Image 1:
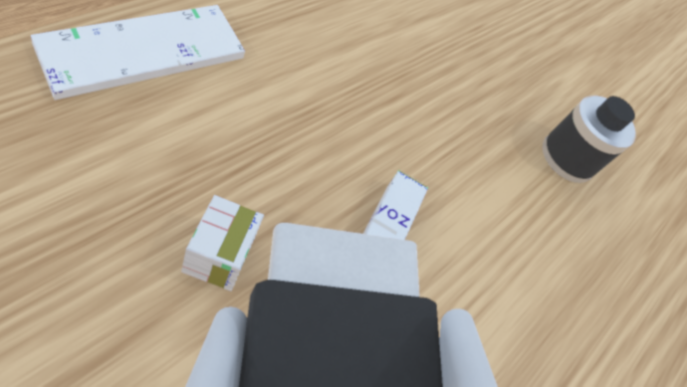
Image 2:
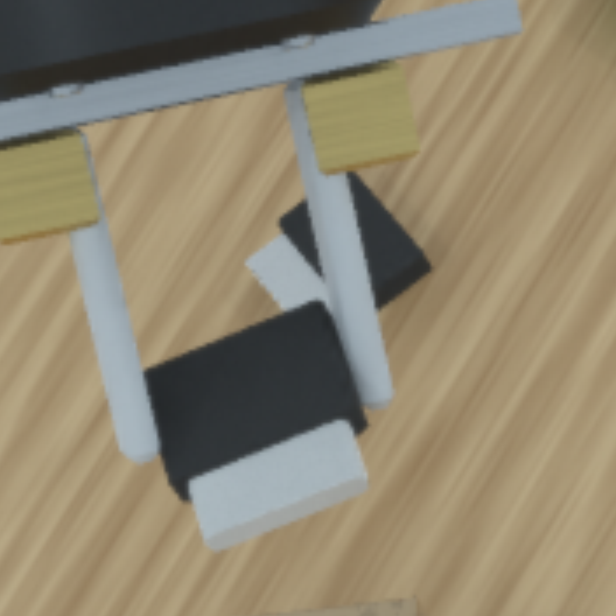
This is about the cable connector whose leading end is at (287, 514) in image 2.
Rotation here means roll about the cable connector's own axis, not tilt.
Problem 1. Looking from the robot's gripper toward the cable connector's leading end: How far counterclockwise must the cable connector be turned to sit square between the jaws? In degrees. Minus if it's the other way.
16.5
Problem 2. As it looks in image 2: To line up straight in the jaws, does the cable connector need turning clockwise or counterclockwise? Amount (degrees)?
clockwise, 16.5°
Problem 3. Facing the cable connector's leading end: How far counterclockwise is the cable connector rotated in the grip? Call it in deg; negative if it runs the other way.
16.5
